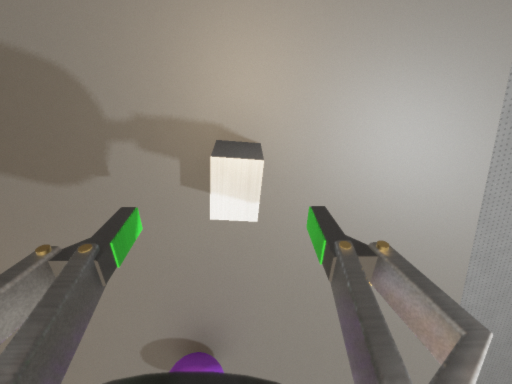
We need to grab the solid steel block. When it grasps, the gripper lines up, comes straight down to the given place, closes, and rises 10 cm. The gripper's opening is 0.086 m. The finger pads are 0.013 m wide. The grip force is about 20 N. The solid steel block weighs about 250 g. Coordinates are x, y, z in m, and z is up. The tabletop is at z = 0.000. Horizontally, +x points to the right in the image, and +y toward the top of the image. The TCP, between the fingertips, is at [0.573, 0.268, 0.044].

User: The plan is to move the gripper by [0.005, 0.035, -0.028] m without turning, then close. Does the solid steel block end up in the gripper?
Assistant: No

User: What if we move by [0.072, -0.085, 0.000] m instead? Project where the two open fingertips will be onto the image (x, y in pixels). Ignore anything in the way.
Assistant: [275, 321] and [400, 317]

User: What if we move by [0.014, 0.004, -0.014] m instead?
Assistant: [173, 197] and [326, 196]

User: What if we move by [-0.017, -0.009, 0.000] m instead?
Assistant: [110, 232] and [274, 231]
